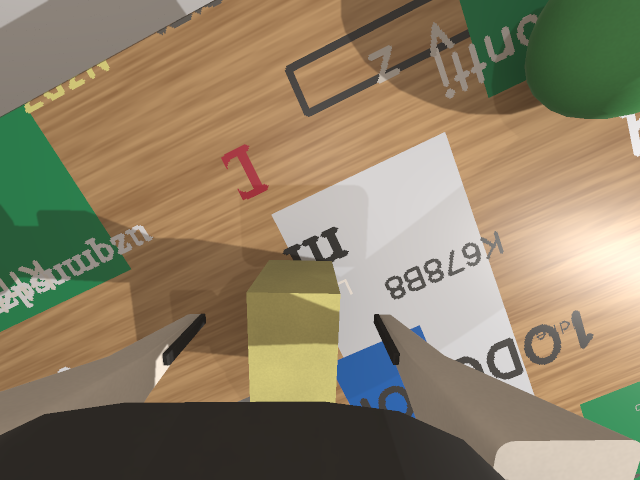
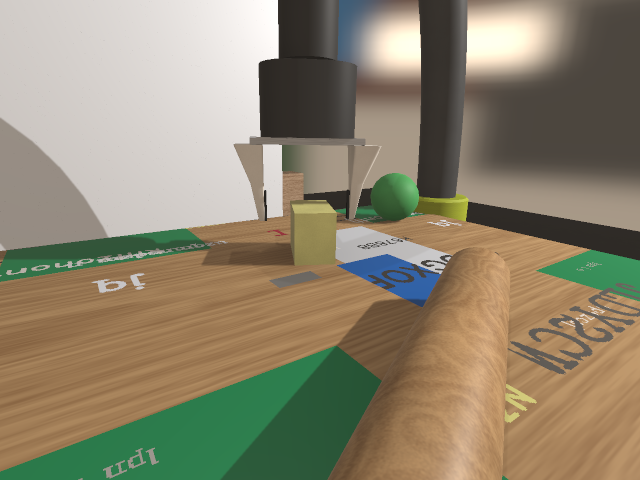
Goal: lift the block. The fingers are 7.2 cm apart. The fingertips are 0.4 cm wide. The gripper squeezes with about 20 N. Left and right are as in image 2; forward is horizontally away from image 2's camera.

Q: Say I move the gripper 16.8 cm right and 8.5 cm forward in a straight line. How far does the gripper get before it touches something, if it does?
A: About 2.4 cm
